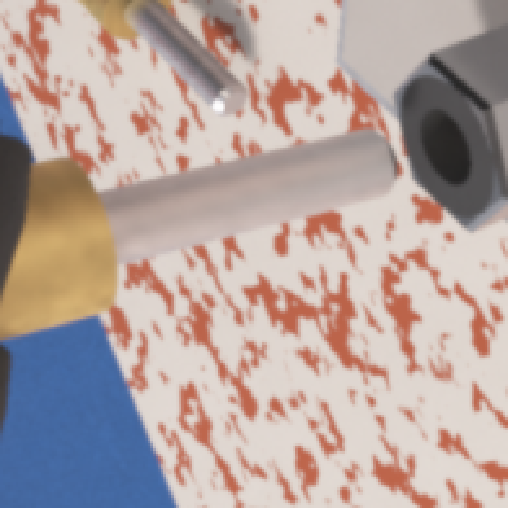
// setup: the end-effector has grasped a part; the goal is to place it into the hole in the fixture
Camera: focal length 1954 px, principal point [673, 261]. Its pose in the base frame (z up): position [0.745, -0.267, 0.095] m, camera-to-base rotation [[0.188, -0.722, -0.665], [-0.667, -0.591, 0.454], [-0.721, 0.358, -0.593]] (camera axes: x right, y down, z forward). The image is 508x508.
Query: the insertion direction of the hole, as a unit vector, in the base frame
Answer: [0.00, 0.00, -1.00]

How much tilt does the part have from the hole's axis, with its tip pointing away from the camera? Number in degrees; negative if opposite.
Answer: -2

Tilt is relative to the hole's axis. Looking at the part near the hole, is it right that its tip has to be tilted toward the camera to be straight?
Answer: No

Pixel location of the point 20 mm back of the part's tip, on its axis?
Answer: [45, 244]

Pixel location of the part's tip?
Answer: [384, 160]

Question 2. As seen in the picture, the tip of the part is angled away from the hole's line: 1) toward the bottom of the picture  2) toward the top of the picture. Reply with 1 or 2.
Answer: 1

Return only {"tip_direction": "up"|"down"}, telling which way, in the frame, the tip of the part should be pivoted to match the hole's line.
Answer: {"tip_direction": "up"}

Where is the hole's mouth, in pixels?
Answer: [446, 146]

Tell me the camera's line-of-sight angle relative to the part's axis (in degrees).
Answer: 62°

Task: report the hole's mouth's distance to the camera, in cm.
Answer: 11.1 cm

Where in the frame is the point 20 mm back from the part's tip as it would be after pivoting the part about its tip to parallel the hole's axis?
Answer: [66, 289]

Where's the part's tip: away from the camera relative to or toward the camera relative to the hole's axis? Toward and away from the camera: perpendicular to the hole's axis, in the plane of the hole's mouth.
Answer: Away

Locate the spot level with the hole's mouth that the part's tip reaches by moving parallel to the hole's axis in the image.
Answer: [418, 146]

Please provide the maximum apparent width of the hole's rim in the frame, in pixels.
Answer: 82 px

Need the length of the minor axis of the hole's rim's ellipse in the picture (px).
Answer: 43 px

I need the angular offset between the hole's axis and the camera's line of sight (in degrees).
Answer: 58°

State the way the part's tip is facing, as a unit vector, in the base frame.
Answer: [-0.06, -0.11, -0.99]

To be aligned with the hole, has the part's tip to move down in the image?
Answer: Yes

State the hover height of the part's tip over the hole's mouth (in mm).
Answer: 2.4 mm
